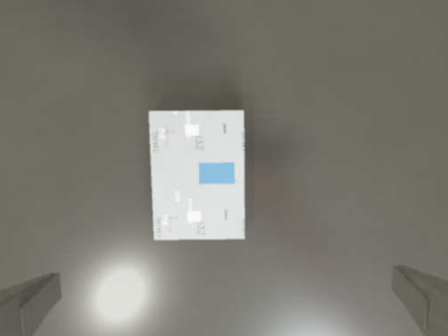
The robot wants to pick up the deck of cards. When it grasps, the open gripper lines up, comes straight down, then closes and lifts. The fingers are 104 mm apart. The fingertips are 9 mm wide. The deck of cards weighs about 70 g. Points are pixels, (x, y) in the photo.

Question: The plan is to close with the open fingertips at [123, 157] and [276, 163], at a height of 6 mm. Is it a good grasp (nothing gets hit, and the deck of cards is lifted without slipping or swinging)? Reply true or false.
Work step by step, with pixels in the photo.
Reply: Way in: clear.
The fingers overlap it by 11 mm from their tips.
Width at the pads: 60 mm
Once gripped, the pads press on it head-on.
Weight: about 70 g
Center of mass: [199, 174], 9 mm horizontally from the middle of where it's gripped
The pads can hold that.
Answer: true
